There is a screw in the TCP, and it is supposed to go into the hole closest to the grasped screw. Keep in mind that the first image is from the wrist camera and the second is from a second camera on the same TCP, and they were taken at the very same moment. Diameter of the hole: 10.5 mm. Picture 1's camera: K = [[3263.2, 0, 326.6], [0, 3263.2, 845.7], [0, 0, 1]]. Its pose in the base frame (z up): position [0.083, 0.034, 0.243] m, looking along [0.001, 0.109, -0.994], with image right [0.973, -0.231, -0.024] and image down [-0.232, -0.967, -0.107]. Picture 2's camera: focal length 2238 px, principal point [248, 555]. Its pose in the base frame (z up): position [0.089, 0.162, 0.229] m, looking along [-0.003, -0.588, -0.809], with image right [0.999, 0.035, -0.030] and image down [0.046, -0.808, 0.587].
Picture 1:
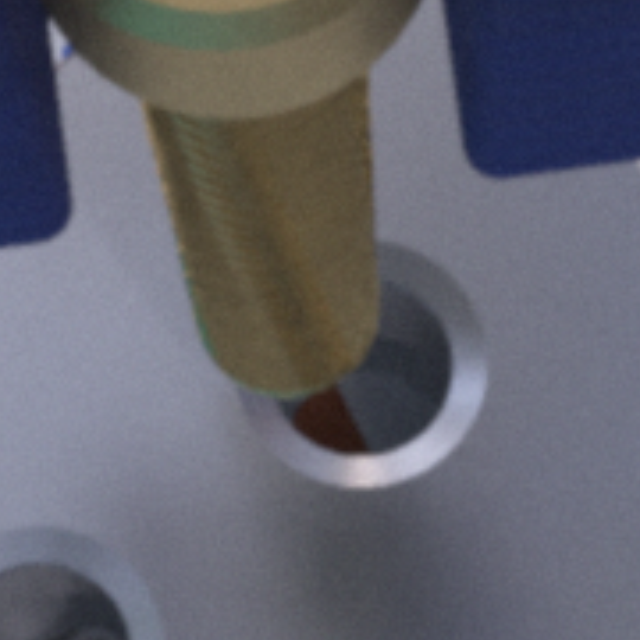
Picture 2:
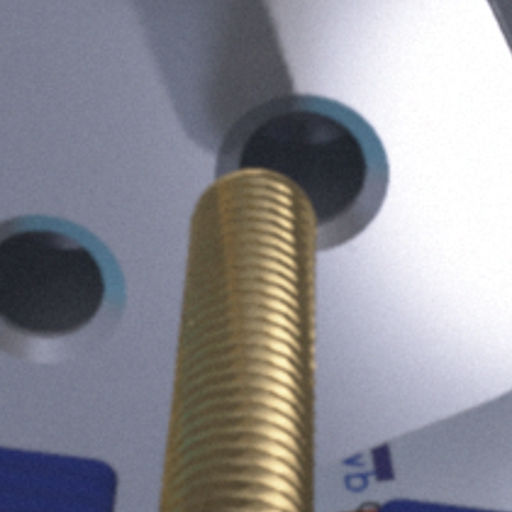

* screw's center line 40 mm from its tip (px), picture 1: [250, 48]
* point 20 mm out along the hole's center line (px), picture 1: [355, 261]
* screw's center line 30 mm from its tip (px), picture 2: [241, 434]
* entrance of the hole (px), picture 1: [360, 362]
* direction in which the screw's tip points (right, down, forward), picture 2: [0.03, -0.59, 0.81]
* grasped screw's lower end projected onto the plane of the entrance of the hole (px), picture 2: [257, 162]
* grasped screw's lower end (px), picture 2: [253, 223]
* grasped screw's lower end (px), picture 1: [286, 311]
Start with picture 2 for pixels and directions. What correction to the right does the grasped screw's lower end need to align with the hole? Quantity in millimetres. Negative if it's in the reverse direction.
3.7
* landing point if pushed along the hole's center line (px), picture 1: [293, 361]
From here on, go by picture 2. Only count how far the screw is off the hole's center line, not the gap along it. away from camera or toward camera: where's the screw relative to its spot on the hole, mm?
toward camera, 1.0 mm
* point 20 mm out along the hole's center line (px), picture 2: [299, 296]
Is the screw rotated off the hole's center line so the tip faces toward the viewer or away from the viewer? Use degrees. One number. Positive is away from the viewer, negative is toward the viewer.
0
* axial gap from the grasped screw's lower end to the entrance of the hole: 10.6 mm
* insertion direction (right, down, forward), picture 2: [0.03, -0.59, 0.81]
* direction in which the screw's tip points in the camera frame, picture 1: [0.02, 0.11, 0.99]
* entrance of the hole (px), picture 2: [302, 175]
